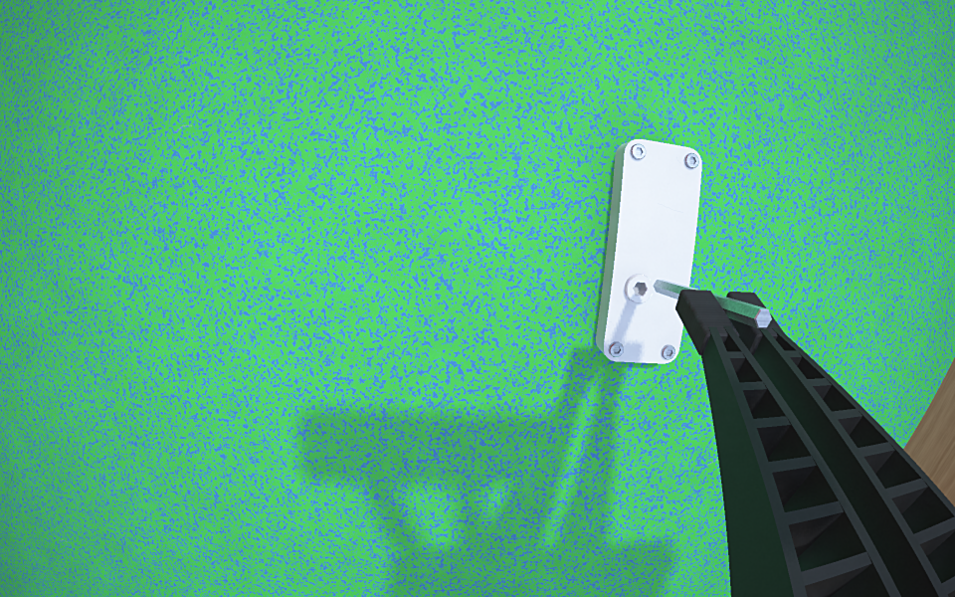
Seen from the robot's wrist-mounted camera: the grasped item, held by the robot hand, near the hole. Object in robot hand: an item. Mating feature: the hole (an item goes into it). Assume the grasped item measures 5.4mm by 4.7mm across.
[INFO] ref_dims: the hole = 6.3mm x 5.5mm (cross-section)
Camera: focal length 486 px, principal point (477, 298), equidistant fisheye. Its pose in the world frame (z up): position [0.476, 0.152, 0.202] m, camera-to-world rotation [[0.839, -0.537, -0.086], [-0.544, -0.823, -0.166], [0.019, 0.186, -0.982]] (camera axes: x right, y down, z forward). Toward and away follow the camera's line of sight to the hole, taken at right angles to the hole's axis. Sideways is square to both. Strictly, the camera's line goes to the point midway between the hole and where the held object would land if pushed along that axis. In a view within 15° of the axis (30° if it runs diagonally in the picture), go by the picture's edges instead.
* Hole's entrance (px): (640, 289)
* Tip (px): (659, 285)
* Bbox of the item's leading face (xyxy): [652, 279, 665, 292]
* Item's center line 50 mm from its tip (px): (724, 306)
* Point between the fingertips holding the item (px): (716, 300)
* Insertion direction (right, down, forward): [-0.02, -0.19, 0.98]
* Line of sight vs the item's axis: 23 degrees
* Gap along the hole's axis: 18 mm
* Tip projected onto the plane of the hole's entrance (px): (642, 278)
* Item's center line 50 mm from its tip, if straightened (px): (725, 315)
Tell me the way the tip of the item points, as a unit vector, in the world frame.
[-0.02, -0.05, -1.00]
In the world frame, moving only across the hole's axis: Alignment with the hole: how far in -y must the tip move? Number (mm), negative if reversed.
+3
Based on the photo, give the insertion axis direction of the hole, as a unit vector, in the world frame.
[0.00, 0.00, -1.00]
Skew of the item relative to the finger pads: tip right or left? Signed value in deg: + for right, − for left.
+1
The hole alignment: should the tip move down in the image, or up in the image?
Down
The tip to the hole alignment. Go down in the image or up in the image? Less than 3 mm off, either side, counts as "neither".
Down
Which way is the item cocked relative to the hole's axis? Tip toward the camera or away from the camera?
Away
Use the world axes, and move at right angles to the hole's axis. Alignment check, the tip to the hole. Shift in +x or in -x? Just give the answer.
-x
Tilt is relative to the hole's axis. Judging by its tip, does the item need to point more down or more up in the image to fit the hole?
up
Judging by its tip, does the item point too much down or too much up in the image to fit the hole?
down
